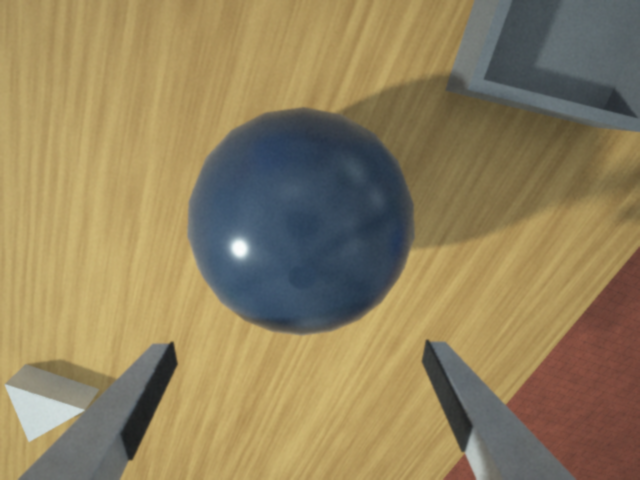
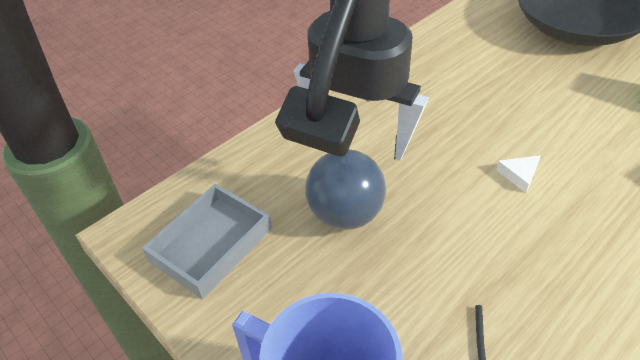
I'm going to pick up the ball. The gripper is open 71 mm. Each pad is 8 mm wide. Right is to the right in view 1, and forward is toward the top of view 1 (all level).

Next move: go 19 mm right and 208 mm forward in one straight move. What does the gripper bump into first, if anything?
The mug
